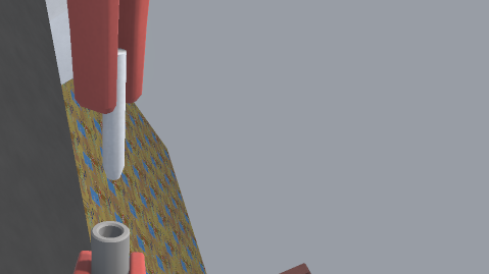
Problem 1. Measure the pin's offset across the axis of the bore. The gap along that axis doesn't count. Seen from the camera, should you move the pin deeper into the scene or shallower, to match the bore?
Shallower
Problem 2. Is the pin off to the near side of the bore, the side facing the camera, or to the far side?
far
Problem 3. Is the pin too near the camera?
No
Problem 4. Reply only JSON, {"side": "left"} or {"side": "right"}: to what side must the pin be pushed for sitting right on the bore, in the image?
{"side": "left"}
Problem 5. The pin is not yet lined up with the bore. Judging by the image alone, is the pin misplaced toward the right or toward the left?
Toward the right
